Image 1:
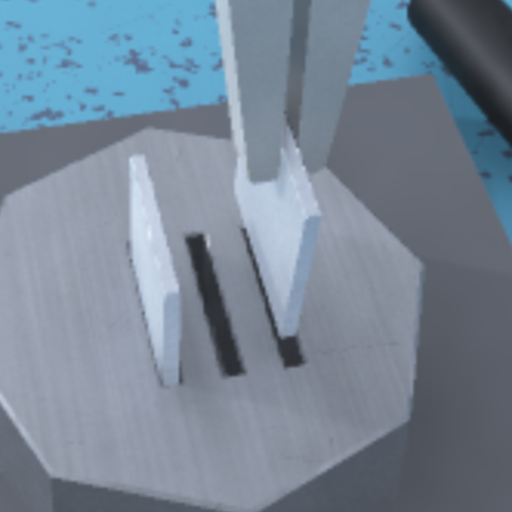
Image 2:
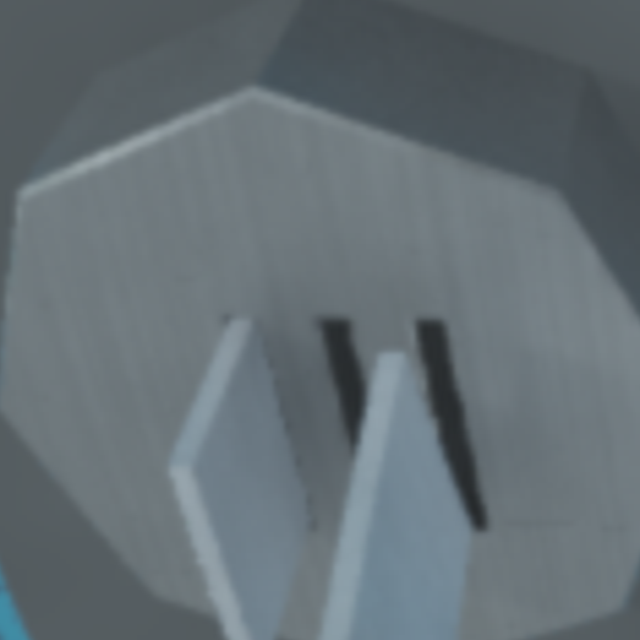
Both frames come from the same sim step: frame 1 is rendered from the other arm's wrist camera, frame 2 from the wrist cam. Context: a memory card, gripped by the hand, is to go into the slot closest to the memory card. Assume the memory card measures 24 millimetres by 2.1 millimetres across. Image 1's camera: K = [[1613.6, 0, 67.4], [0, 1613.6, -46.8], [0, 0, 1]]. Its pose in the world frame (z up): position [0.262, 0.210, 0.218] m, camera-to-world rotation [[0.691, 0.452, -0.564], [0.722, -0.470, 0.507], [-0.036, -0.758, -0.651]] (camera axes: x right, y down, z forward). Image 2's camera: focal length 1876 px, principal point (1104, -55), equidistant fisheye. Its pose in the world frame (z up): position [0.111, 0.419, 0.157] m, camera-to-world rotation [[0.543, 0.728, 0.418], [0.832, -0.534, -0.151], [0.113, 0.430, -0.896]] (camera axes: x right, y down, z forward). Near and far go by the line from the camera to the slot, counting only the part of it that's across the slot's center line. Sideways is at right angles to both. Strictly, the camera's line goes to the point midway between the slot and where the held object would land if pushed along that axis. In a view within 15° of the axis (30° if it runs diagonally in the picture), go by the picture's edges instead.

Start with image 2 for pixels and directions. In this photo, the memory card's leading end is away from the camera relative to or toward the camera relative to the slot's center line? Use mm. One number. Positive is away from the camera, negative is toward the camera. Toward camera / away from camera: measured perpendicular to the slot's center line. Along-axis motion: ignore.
-2
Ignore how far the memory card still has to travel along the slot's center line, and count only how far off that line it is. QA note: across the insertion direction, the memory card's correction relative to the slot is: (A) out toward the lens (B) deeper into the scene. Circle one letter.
B
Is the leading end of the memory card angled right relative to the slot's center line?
No
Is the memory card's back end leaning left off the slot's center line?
No
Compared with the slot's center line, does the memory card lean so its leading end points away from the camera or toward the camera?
Toward
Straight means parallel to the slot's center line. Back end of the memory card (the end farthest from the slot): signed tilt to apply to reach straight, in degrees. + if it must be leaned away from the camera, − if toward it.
-8.9°
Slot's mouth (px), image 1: (272, 292)
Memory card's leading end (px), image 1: (263, 260)
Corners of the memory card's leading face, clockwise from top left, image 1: (233, 190), (247, 187), (295, 335), (280, 338)
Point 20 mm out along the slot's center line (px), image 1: (279, 199)
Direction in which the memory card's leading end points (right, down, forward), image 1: [0.01, 0.64, 0.77]
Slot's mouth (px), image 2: (450, 432)
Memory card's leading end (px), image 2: (427, 444)
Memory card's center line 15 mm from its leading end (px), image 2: (403, 584)
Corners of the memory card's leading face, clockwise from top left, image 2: (380, 350), (404, 350), (471, 527), (449, 528)
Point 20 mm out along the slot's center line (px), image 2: (410, 590)
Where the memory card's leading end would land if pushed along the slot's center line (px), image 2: (436, 412)
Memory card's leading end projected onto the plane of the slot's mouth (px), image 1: (262, 280)
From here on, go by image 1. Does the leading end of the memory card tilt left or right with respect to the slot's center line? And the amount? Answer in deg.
3.1 deg left
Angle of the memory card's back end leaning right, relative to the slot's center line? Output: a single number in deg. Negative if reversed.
3.1
